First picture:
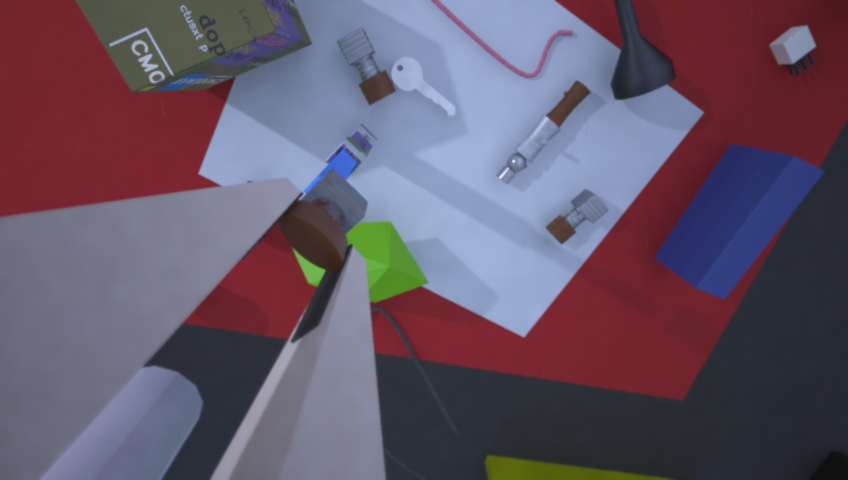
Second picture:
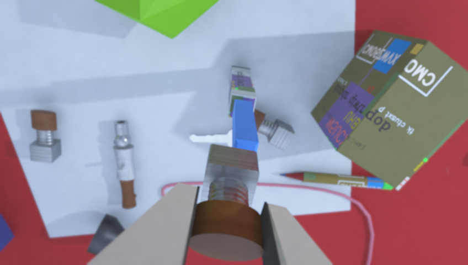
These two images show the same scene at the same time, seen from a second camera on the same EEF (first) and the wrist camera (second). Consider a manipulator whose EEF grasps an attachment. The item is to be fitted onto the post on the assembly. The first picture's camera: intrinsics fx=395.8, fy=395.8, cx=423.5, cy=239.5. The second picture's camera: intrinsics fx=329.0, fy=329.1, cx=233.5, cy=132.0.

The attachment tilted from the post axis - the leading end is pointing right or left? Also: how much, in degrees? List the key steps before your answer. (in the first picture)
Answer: Leading end at (334,202)
30 mm back along its center line: (319,228)
If it were straight, that would be at (316,231)
The difference has a component of 3.3 px right
At about 3.41 px/mm, that's 3.3 / 3.41 = 1.0 mm
Its rear end leans asin(1.0 / 30) = 2° that way, so its leading end points left
Answer: 2° left
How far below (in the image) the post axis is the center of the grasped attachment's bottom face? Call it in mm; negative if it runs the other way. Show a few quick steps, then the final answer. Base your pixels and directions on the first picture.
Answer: Leading end at (334,202), post at (320,191)
Gap along the axis ≈ 8.5 mm
Pushed straight on, it lands at (337,195)
Its miss has a component of 4.1 px toward the bottom of the picture
Scale that way ≈ 2.53 px/mm
Offset = 4.1 / 2.53 = 1.6 mm
Answer: +1.6
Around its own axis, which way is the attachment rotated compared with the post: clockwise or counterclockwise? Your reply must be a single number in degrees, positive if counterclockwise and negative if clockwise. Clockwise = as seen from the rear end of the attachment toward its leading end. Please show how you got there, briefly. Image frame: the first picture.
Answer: Across its leading end, its midline runs from (315,184) to (352,219)
Matched to the post, that would run from (314,184) to (352,218)
So it's rolled about 2° clockwise
Answer: -2
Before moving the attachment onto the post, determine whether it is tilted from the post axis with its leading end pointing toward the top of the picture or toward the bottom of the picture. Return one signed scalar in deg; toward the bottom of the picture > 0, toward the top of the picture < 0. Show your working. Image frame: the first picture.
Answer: Leading end at (334,202)
30 mm back along its center line: (319,228)
If it were straight, that would be at (316,231)
The difference has a component of 2.2 px toward the top of the picture
At about 3.19 px/mm, that's 2.2 / 3.19 = 0.7 mm
Its rear end leans asin(0.7 / 30) = 1° that way, so its leading end points toward the bottom of the picture
Answer: +1
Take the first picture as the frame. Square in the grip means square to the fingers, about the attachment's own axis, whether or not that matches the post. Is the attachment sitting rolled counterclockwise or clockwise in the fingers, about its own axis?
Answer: Counterclockwise
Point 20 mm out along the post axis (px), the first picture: (308,207)
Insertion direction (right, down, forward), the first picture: [-0.04, -0.38, 0.93]
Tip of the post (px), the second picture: (245,152)
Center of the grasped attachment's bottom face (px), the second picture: (229,167)
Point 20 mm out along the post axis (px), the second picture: (247,176)
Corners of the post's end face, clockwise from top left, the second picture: (237,142), (255,145), (252,161), (234,159)
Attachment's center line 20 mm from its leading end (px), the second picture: (228,198)
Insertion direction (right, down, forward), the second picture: [0.00, -0.37, 0.93]
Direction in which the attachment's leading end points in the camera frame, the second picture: [0.01, -0.41, 0.91]
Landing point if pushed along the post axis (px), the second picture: (230,158)
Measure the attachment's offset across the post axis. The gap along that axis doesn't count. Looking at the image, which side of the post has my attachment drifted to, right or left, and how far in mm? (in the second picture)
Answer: Left, 6.2 mm
